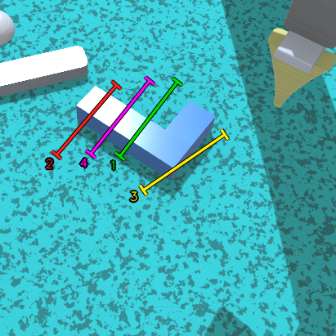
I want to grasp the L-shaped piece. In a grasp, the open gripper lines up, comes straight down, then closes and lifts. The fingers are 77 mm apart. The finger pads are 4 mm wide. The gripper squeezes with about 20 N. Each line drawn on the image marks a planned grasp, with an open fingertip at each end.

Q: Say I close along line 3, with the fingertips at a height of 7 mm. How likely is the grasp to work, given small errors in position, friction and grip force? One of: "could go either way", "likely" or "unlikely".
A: unlikely
